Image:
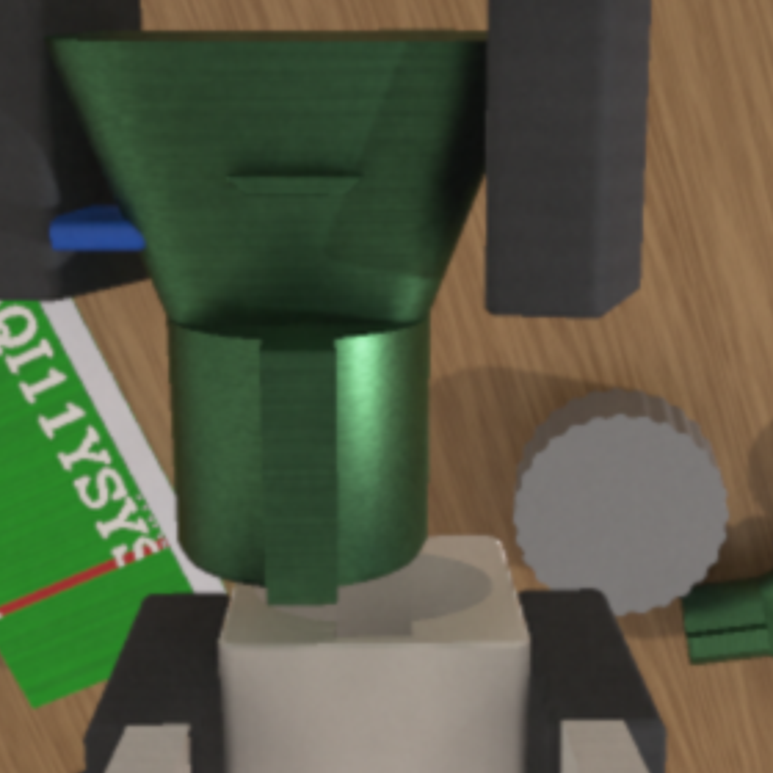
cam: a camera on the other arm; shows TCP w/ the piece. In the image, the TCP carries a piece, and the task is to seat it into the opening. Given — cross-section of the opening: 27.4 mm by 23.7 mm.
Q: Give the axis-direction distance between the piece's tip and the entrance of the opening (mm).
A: 7.7 mm
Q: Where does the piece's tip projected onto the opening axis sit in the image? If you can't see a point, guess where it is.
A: [373, 509]
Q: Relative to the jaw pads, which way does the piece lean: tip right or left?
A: Left
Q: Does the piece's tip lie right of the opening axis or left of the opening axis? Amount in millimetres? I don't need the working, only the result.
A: Left, 6.6 mm
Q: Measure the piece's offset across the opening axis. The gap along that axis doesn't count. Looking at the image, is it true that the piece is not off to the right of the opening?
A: Yes
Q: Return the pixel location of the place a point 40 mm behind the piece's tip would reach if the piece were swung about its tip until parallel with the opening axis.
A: [292, 82]
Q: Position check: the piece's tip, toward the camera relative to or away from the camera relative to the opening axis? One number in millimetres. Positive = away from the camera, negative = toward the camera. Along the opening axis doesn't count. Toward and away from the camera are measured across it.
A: -11.8
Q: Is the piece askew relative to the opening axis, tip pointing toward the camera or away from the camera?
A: Away
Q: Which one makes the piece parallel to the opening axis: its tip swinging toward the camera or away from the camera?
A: Toward
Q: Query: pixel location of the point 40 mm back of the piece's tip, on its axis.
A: [294, 83]
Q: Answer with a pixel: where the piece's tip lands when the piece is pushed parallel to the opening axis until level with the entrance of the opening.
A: [304, 624]
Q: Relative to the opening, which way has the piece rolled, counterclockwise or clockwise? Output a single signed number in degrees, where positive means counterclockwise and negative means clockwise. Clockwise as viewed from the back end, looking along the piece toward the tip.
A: +2
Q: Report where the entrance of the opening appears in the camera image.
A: [373, 584]
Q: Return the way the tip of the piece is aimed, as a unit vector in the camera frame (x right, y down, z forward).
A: [0.00, 0.93, 0.36]
